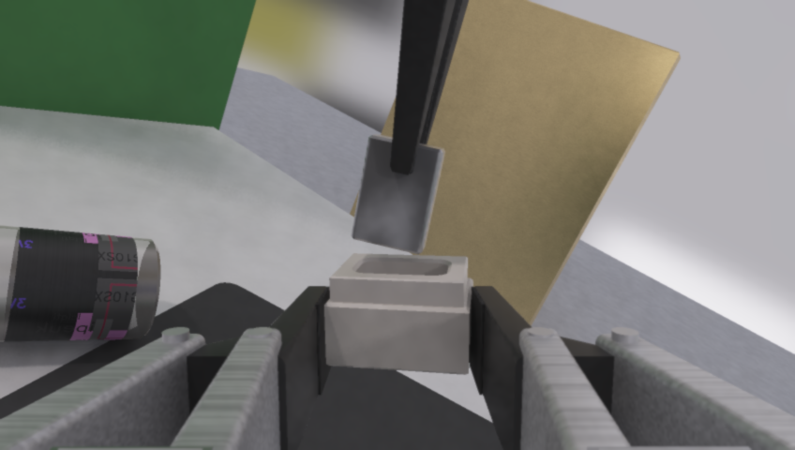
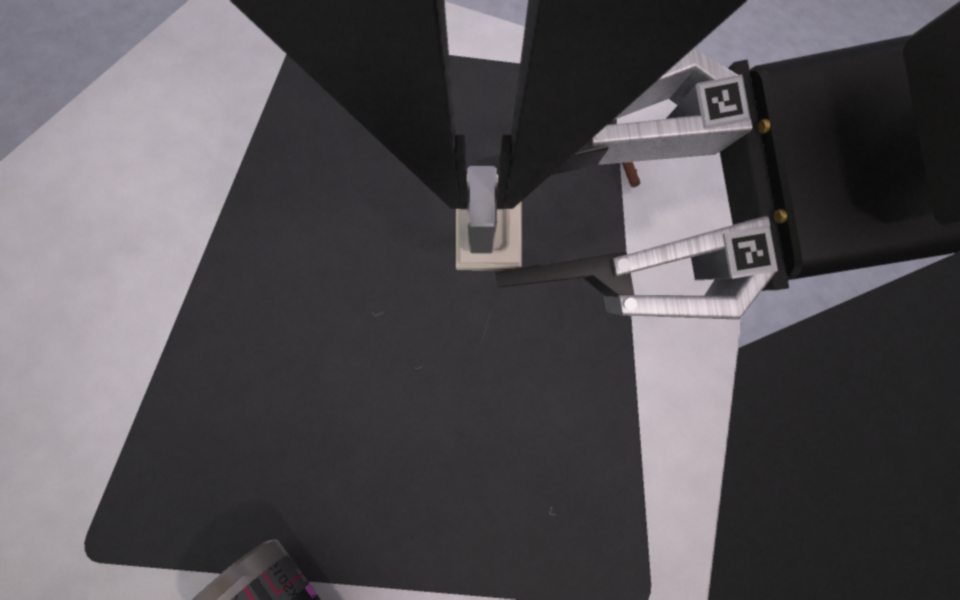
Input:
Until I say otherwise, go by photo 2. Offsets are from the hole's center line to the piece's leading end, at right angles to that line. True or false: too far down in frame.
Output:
True

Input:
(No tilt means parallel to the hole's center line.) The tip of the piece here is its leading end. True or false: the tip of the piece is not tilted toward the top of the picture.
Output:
True

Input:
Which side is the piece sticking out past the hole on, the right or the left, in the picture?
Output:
left
